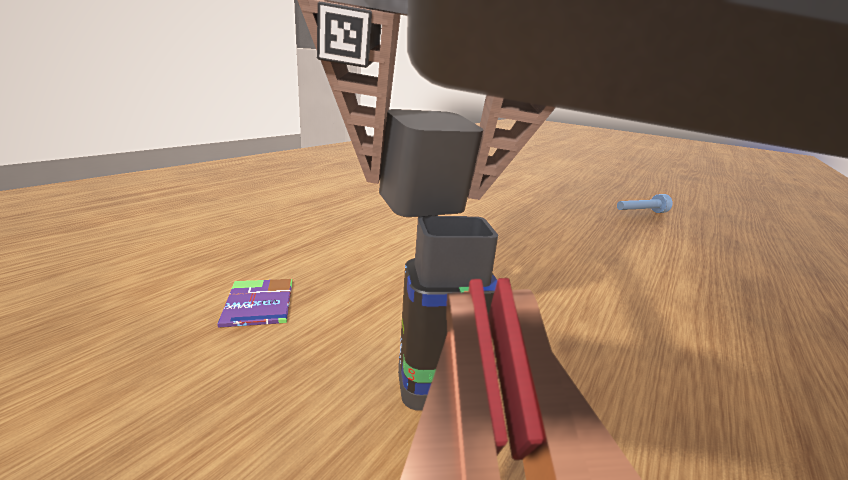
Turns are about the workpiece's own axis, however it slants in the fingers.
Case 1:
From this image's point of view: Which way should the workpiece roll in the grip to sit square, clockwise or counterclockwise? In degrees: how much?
clockwise, 26.8 degrees
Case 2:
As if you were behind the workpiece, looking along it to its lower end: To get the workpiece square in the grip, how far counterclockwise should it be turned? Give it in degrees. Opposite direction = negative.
-26.8
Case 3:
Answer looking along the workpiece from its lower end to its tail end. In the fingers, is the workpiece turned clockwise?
yes
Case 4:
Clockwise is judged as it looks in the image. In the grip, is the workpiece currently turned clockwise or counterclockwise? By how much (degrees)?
counterclockwise, 26.8 degrees
